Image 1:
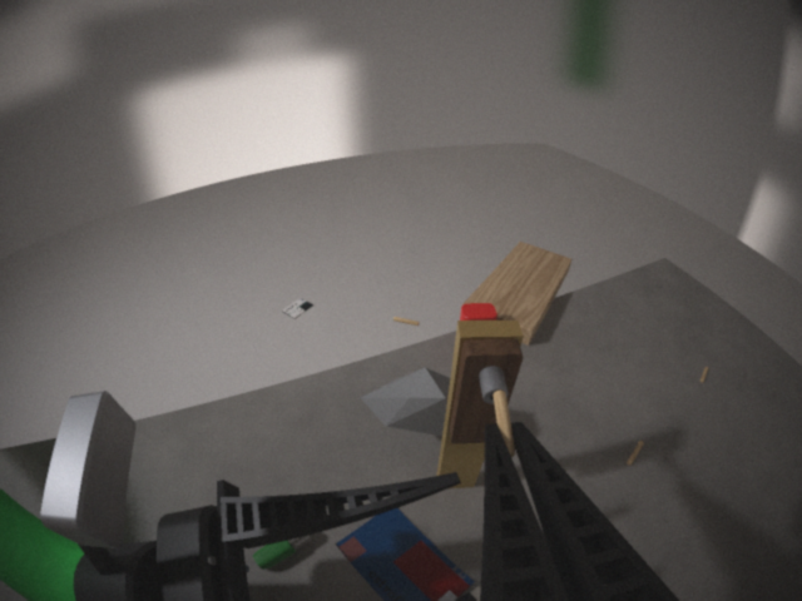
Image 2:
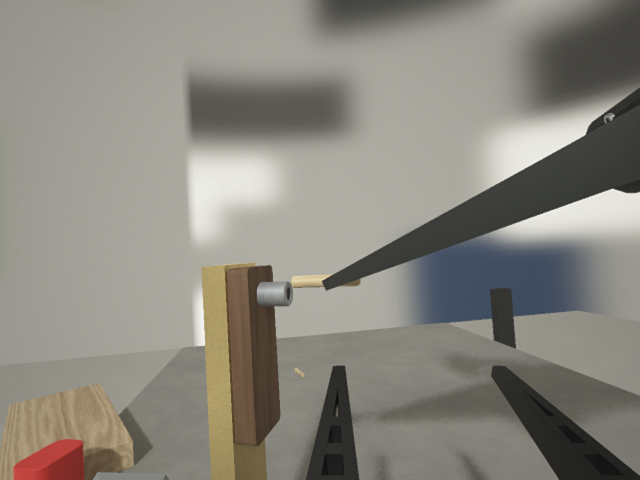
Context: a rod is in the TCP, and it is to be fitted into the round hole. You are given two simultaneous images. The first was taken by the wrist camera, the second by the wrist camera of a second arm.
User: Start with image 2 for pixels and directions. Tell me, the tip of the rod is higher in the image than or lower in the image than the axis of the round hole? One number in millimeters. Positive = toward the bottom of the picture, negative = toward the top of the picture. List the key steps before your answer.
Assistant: Tip at [292, 282], round hole at [289, 293]
Gap along the axis ≈ 1.9 mm
Pushed straight in, it lands at [288, 282]
Its miss has a component of 11.5 px toward the top of the picture
Scale that way ≈ 2.32 px/mm
Offset = 11.5 / 2.32 = 5.0 mm
=> -5.0
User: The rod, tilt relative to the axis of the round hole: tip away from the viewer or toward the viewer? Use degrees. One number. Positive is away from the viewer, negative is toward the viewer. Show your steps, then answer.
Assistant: If it were straight, the rod would be seen about 70° from end-on
It's seen about 67° from end-on
Its back end leans 70 - 67 = 3° toward the viewer, so its tip points away from the viewer
=> 3
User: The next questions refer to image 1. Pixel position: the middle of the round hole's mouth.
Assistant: [495, 396]
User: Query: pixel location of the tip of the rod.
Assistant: [499, 393]
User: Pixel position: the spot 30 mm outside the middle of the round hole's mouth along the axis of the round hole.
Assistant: [507, 459]
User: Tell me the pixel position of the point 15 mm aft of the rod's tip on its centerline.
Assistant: [503, 423]
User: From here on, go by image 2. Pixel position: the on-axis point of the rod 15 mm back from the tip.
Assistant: [325, 280]
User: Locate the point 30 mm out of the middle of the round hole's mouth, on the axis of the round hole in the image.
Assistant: [357, 291]
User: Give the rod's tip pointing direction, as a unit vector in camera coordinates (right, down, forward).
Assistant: [-0.95, 0.07, 0.31]
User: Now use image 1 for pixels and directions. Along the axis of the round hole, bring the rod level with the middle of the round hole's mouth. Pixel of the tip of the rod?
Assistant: [498, 389]
